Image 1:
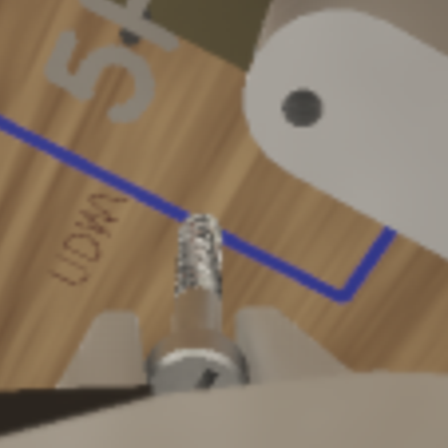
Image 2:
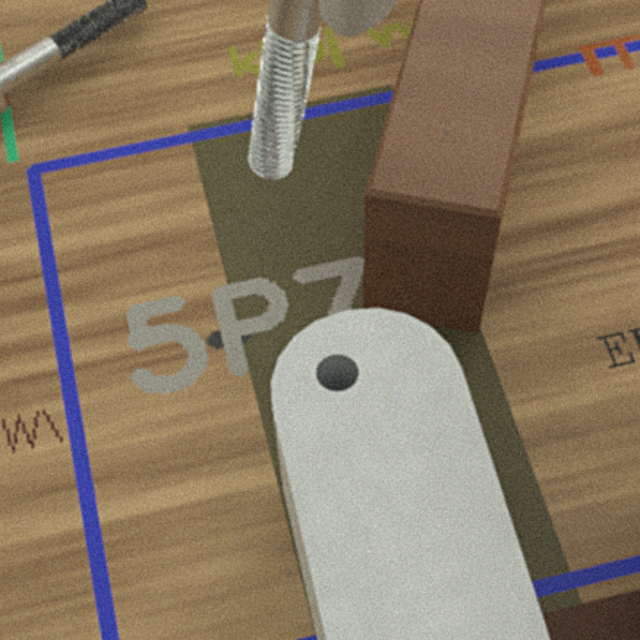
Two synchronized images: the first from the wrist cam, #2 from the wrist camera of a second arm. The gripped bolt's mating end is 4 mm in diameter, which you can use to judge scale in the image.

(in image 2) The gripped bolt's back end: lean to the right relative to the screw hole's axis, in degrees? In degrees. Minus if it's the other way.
+10
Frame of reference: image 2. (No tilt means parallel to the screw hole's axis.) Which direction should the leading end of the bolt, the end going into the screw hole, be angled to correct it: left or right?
right
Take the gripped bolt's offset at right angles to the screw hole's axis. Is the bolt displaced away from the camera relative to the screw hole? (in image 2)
Yes
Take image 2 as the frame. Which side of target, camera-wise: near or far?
Far.
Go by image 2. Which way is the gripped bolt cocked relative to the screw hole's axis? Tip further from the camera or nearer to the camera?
Further
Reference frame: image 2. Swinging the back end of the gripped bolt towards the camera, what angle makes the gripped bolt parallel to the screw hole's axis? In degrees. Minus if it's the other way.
-2
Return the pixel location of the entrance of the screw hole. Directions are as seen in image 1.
(302, 108)
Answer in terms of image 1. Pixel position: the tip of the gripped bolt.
(200, 231)
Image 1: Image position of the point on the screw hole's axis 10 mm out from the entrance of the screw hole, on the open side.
(295, 147)
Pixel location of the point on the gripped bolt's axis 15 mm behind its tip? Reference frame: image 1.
(198, 302)
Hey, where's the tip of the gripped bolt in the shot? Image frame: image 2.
(270, 162)
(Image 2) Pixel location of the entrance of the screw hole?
(337, 372)
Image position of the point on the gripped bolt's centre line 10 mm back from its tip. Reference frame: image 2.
(284, 79)
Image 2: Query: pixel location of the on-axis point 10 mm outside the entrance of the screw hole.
(336, 321)
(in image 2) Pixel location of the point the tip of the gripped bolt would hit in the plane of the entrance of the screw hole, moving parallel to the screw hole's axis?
(287, 333)
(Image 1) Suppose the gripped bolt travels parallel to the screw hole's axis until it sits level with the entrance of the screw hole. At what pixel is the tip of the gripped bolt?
(237, 112)
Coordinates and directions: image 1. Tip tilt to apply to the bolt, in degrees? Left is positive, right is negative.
-6°
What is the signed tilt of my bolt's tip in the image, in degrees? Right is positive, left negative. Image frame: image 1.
-6°
